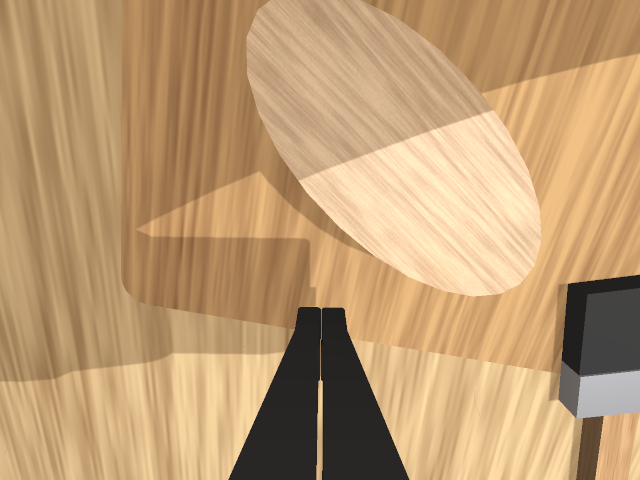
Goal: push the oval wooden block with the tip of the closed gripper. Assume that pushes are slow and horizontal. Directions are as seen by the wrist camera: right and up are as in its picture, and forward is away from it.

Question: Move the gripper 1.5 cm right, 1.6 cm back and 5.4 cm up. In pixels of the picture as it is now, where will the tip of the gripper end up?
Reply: (365, 178)

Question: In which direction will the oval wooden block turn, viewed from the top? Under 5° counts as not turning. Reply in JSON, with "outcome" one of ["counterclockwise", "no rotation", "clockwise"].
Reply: {"outcome": "clockwise"}

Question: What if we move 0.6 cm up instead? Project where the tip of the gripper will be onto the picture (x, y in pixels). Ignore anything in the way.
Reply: (321, 308)

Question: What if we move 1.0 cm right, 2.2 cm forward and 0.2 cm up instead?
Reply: (342, 305)

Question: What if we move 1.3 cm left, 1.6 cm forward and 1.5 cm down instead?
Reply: (290, 348)

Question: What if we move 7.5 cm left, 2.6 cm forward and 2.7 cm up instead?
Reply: (162, 251)

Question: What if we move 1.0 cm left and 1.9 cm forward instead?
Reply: (299, 312)

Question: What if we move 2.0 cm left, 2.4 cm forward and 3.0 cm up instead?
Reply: (279, 246)

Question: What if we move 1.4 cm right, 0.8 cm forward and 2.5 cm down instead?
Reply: (354, 377)
